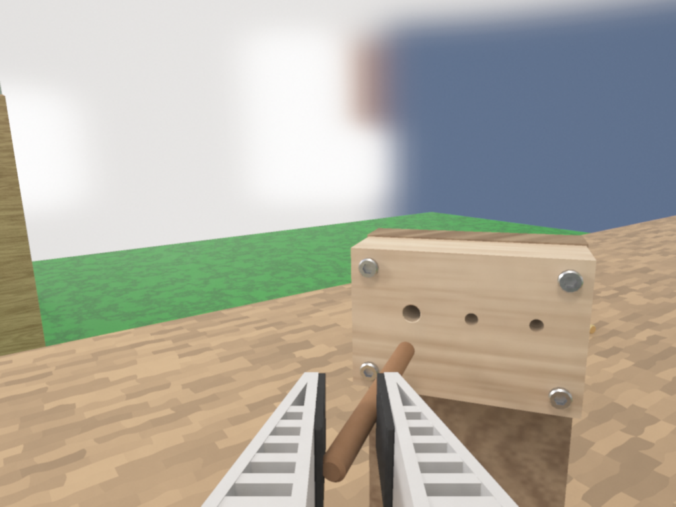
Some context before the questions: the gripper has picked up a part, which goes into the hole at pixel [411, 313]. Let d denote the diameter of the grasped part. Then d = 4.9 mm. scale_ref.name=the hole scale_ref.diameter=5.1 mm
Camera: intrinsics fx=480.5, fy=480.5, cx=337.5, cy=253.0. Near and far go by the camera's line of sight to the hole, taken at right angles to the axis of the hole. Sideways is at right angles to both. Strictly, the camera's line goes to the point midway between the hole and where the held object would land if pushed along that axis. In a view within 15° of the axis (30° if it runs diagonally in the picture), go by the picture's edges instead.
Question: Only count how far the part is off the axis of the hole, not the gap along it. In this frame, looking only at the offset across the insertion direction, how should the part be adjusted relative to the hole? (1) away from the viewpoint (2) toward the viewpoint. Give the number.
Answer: 2
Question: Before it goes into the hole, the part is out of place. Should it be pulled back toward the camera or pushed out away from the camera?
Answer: Pulled back
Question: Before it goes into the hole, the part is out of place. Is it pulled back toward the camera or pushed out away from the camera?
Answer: Pushed out
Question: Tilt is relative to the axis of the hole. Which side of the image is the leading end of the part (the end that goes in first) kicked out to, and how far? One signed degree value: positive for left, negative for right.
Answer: -1.5°
